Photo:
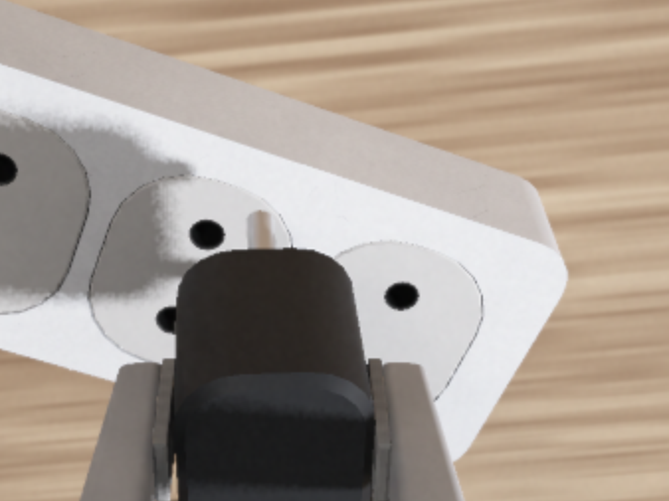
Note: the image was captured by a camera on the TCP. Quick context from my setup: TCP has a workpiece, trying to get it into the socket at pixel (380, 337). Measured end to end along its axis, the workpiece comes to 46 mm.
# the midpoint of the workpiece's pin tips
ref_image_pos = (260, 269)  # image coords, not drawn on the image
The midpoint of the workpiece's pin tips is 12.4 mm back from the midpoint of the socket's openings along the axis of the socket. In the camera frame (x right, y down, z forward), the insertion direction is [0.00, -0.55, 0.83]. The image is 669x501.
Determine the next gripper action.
Tilt the workpiece's back end 3° left and 3° towards the camera, pivoting on its tip. Turn it 20° clockwise, as seen from its back end. Move the workpiece 19.7 mm right and 24.2 mm away from the camera. Then push it straight in.
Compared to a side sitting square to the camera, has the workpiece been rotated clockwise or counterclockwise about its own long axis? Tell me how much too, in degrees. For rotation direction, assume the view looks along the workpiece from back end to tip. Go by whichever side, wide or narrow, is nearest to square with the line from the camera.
3° clockwise
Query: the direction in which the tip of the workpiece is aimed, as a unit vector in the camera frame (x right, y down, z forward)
[-0.05, -0.60, 0.80]
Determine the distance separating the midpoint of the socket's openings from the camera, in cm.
22.0 cm
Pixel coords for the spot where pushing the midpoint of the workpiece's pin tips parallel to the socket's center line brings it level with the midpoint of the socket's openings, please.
(260, 229)
